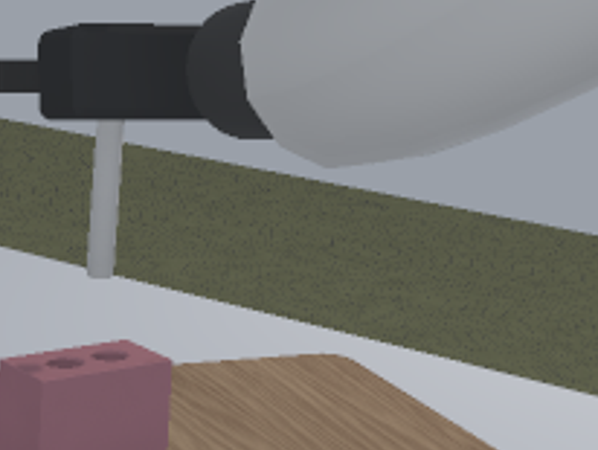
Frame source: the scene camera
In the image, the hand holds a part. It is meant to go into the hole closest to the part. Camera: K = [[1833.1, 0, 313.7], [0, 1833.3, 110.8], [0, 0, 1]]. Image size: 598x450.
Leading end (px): [99, 275]
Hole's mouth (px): [108, 354]
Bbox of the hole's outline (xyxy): [90, 349, 126, 360]
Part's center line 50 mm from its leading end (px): [109, 142]
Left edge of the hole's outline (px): [90, 354]
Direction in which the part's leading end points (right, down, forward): [-0.09, 0.98, 0.18]
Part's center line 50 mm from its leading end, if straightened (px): [106, 141]
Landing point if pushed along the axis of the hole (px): [95, 355]
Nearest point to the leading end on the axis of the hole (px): [112, 275]
